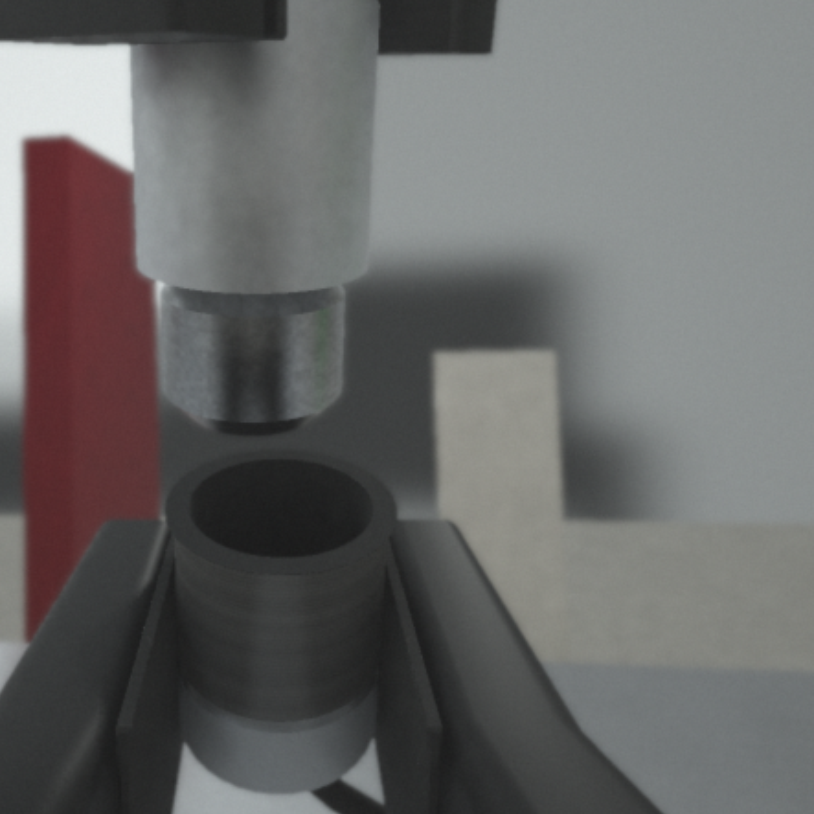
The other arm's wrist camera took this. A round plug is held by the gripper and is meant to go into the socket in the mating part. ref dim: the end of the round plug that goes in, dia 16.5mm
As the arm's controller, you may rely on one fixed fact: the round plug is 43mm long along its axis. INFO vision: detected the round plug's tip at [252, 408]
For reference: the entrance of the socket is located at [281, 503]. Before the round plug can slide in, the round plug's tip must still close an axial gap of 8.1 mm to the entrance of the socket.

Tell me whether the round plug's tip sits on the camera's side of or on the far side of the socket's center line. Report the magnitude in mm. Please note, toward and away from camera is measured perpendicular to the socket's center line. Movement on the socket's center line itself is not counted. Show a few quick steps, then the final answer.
Tip at [252, 408], socket at [281, 503]
Gap along the axis ≈ 8.1 mm
Pushed straight in, it lands at [252, 487]
Its miss has a component of 15.7 px away from the camera
Scale that way ≈ 5.55 px/mm
Offset = 15.7 / 5.55 = 2.8 mm
=> far side, 2.8 mm
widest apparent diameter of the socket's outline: 184 px
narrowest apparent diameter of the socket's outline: 99 px
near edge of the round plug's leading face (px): [251, 436]
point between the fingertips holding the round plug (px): [263, 48]
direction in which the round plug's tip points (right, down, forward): [-0.01, 0.97, 0.26]
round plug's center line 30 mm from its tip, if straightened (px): [254, 75]
